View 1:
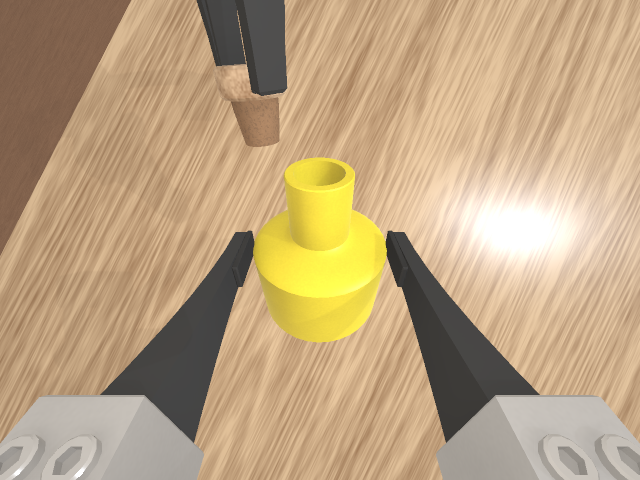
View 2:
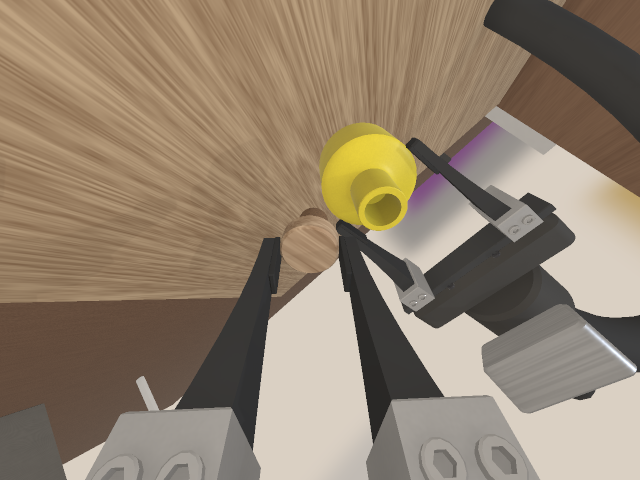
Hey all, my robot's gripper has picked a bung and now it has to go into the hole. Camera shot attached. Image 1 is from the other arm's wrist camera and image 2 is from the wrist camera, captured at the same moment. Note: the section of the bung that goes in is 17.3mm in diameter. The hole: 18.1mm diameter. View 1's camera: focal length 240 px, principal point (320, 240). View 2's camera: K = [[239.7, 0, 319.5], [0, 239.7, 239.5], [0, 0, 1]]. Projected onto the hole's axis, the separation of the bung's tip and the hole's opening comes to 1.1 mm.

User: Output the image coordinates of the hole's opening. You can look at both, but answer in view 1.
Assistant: (319, 172)
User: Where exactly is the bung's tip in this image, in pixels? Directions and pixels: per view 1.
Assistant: (262, 141)
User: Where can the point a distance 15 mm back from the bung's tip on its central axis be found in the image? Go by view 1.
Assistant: (255, 100)
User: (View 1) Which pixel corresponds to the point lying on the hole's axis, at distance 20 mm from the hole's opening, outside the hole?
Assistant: (319, 107)
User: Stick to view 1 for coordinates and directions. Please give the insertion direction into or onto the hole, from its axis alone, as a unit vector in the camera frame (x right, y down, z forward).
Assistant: [0.00, 0.73, 0.68]
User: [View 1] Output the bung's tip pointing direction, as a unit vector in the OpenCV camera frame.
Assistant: [0.05, 0.79, 0.61]
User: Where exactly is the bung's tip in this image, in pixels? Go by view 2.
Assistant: (313, 220)
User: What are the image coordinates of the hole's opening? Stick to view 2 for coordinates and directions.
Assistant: (382, 210)
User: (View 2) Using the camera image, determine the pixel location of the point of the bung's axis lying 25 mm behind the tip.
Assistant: (309, 250)
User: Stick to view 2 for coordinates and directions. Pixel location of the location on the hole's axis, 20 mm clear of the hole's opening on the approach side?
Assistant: (395, 232)
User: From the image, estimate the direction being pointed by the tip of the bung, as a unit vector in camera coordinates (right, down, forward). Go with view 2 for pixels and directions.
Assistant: [0.05, -0.56, 0.83]
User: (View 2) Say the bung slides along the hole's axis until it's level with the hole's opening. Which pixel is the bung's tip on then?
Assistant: (313, 219)
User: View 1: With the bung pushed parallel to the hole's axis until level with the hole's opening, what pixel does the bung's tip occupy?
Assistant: (263, 144)
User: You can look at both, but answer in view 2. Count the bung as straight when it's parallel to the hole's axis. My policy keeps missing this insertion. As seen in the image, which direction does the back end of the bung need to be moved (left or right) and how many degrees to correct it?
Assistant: Right, 5 degrees
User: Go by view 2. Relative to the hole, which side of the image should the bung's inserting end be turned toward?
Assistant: Left
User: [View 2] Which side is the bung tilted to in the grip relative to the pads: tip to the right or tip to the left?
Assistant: right
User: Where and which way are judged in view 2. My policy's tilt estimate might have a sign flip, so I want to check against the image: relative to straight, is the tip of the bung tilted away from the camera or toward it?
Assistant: The tip is tilted away from the camera.
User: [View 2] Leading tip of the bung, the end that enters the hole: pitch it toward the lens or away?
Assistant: Toward the lens
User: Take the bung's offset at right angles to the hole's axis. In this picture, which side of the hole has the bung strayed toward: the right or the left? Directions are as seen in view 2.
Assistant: It has strayed toward the left.
